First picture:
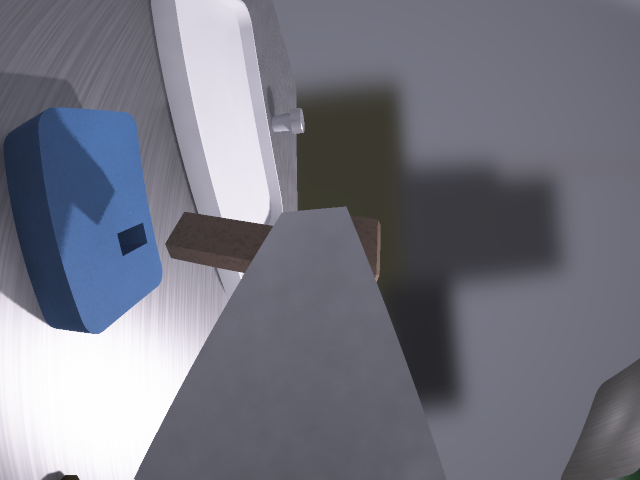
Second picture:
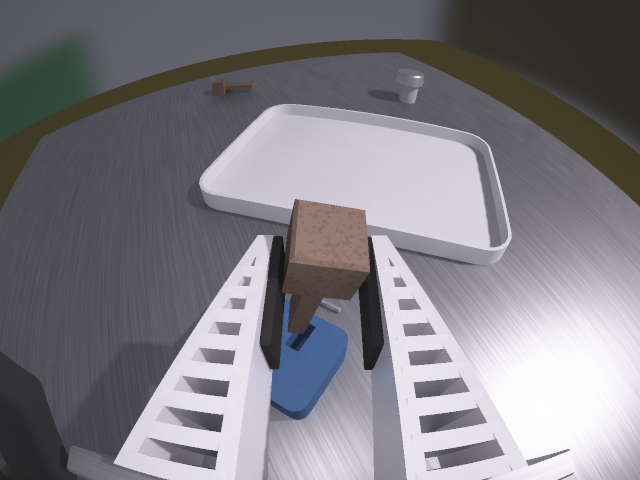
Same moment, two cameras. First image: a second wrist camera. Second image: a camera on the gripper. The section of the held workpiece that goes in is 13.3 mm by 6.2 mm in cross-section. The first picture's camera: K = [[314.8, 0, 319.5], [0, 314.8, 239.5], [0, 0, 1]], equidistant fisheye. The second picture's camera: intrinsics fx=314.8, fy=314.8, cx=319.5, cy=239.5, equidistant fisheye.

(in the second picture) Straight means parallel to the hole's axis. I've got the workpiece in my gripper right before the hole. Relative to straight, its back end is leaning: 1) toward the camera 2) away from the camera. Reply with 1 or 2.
1
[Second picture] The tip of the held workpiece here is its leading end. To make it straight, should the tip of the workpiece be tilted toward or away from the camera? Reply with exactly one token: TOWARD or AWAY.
TOWARD
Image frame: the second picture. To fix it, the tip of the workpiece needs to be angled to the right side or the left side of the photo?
It needs to be angled to the right side.
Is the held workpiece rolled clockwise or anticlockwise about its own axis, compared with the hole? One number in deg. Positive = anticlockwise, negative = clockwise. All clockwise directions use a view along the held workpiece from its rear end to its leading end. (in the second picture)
31
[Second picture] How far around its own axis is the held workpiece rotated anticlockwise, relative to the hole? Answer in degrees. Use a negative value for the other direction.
31
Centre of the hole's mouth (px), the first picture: (133, 238)
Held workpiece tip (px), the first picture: (176, 234)
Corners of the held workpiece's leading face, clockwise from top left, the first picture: (183, 211), (188, 225), (170, 257), (164, 244)
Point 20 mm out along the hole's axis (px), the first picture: (183, 233)
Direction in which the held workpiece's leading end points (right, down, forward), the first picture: [-0.99, -0.16, 0.03]
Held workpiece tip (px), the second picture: (296, 317)
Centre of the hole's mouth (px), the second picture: (300, 335)
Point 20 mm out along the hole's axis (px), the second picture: (297, 313)
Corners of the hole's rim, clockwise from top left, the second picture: (302, 319), (315, 327), (298, 351), (284, 343)
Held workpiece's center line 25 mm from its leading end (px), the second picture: (307, 290)
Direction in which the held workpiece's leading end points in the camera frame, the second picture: [-0.21, 0.56, 0.80]
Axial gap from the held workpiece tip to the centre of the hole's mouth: 18.1 mm
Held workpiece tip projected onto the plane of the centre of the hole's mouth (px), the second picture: (299, 336)
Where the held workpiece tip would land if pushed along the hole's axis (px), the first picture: (131, 239)
